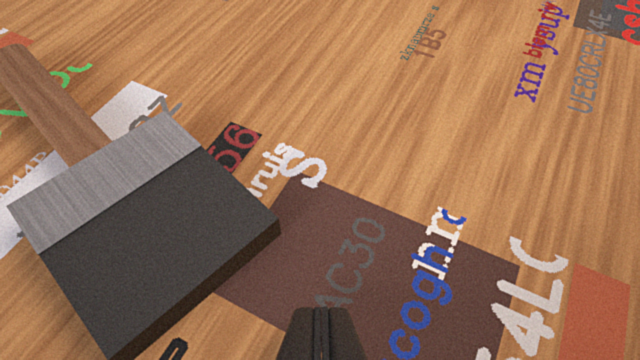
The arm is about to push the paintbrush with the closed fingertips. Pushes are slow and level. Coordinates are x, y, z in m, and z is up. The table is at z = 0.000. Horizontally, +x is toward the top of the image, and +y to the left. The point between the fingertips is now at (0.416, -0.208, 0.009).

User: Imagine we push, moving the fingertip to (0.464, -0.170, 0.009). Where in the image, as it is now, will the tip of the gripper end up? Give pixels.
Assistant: (218, 183)

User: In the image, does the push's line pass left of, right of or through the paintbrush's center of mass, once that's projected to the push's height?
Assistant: Right of it

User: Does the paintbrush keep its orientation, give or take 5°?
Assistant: No
